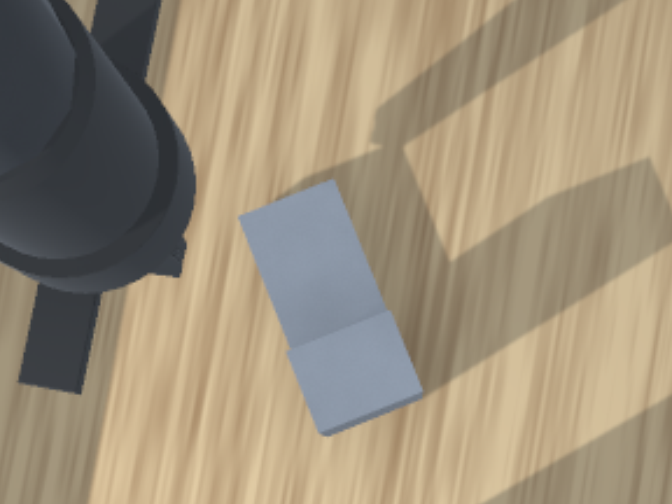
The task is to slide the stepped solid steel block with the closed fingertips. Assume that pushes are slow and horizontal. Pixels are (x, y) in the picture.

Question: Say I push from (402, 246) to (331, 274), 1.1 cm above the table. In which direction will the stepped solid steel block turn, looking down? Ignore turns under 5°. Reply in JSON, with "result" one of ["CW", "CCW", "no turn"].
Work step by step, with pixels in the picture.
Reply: In the picture, it goes mostly left.
The center of mass is at (342, 339).
The push's line passes above the center of mass.
Pushing left, above the center of mass, turns it counterclockwise.
Answer: {"result": "CCW"}
